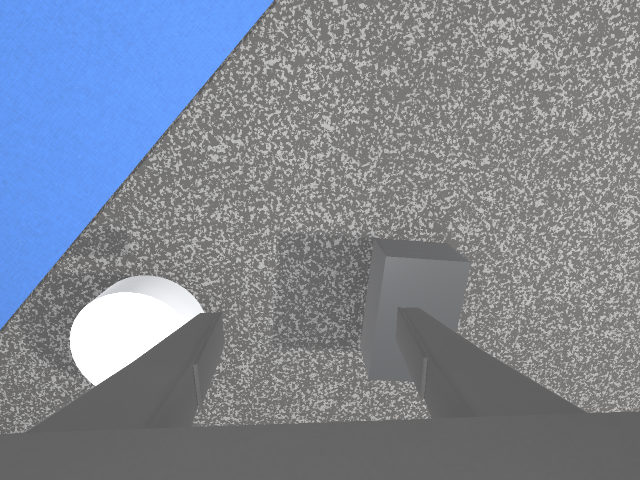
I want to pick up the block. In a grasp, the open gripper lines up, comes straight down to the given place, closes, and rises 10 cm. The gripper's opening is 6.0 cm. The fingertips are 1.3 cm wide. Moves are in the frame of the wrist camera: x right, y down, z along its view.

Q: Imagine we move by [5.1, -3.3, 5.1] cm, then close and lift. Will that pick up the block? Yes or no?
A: No
